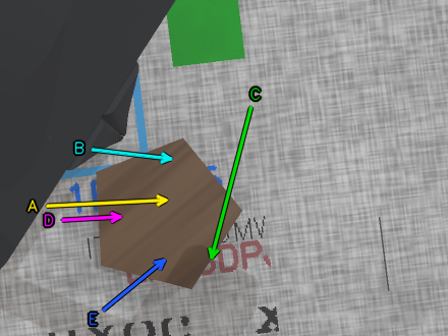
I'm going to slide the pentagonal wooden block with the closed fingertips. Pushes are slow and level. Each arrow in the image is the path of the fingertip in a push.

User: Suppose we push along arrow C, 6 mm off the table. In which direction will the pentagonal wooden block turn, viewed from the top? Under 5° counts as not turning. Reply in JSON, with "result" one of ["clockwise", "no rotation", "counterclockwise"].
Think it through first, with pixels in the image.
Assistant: The push goes from (250, 107) to (211, 257).
In the image, it goes mostly down.
The center of mass is at (164, 214).
The push's line passes right of the center of mass.
Pushing down, right of the center of mass, turns it clockwise.
Answer: {"result": "clockwise"}
